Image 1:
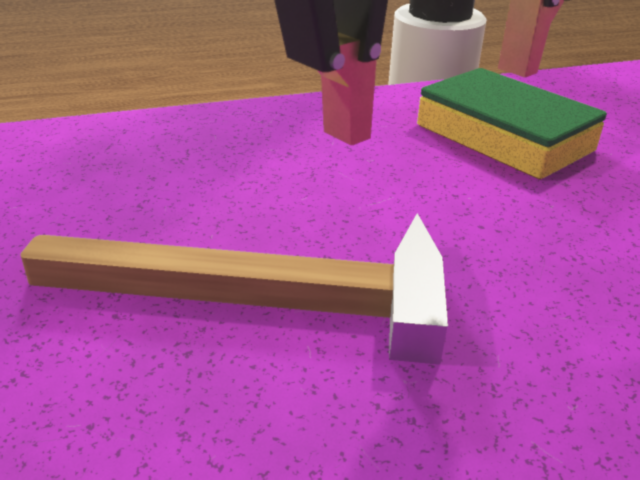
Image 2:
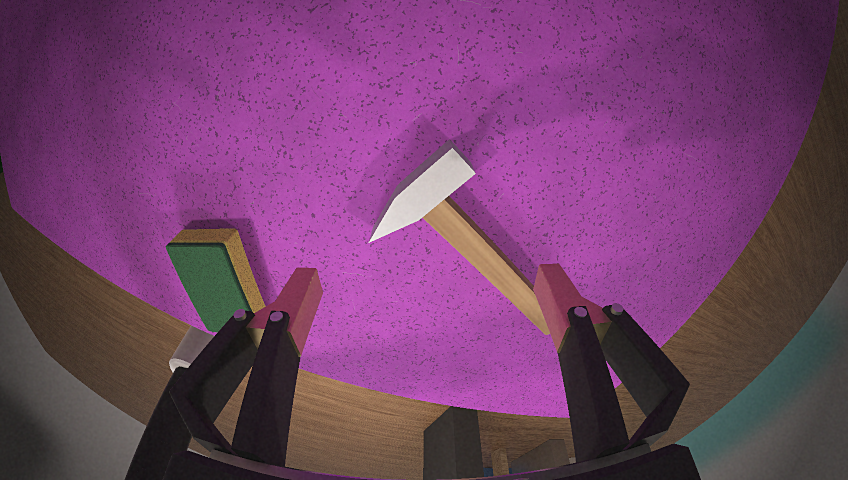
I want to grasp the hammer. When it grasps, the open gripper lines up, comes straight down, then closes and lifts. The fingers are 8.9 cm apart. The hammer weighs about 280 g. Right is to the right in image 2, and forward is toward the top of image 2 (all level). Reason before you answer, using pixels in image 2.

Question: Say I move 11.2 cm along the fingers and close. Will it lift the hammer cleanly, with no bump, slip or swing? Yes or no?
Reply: Open fingertips: [363, 179] and [488, 177]
Their height above the table: -0.7 cm
Way in: a finger hits the table at [361, 174].
Answer: No
